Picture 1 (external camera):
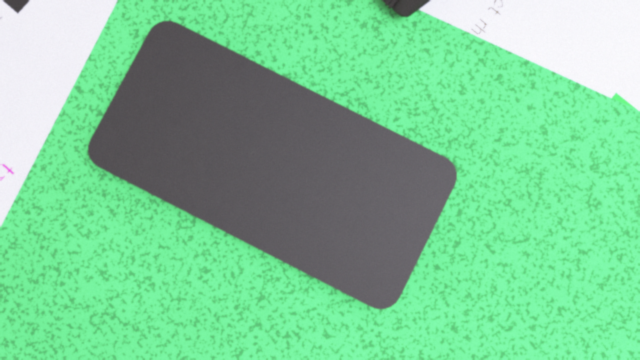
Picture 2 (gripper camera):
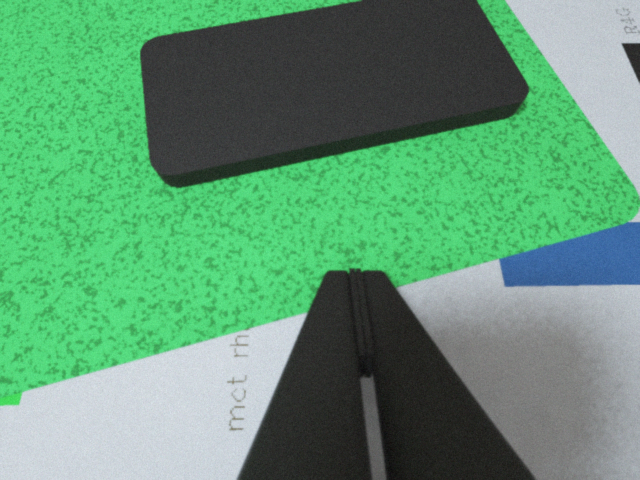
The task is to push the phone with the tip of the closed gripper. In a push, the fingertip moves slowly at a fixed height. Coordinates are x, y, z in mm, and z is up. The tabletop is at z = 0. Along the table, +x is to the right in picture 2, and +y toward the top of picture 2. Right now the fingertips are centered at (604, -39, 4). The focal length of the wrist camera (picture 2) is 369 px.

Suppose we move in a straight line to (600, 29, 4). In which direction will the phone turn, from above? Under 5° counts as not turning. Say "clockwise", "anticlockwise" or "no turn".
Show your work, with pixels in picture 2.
The push goes from (354, 279) to (336, 103).
In picture 2, it goes mostly up.
The center of mass is at (329, 76).
The push's line passes through the center of mass.
Pushing up, through the center of mass, slides it with almost no turn.
Answer: no turn
